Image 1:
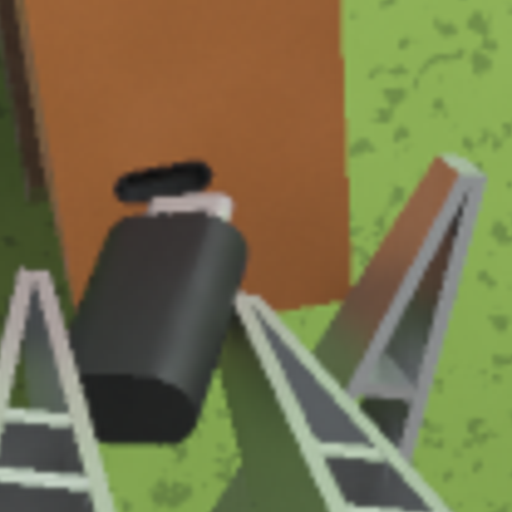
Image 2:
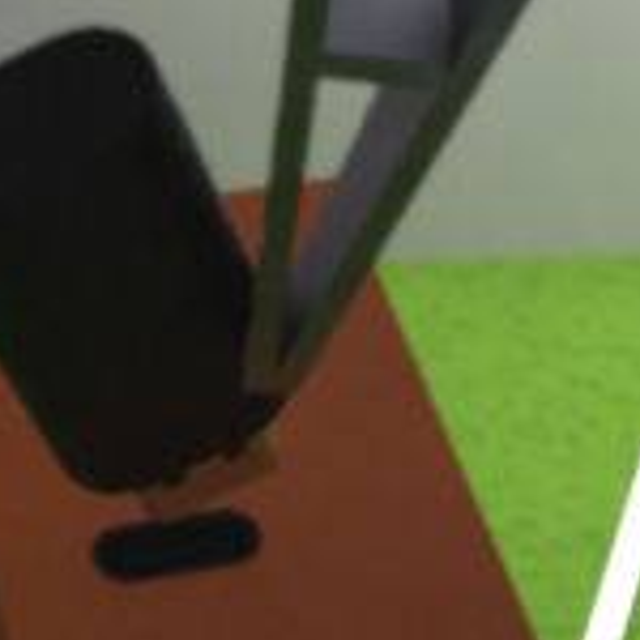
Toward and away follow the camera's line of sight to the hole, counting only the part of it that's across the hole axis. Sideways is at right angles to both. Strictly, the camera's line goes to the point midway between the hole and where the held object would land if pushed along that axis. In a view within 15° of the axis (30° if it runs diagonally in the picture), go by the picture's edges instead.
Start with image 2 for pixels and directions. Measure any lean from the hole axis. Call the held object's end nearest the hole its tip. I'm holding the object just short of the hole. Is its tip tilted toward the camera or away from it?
Away from the camera.
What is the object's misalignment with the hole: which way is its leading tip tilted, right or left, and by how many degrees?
Right, 21 degrees
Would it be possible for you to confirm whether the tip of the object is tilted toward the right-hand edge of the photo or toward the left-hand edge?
It is tilted toward the right-hand edge.
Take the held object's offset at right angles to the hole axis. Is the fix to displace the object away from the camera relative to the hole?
No
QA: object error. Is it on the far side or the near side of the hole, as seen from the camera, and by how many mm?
Far side, 0.8 mm
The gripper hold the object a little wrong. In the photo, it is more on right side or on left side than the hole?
Right side
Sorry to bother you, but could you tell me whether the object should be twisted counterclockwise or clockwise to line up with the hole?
Clockwise
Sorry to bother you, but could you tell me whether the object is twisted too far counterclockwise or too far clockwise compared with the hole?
Counterclockwise
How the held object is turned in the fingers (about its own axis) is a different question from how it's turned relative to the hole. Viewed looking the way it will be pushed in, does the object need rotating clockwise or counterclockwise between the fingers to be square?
clockwise
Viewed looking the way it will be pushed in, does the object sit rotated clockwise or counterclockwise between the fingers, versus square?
counterclockwise
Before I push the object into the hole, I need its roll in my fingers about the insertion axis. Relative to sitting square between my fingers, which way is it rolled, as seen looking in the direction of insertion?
Counterclockwise
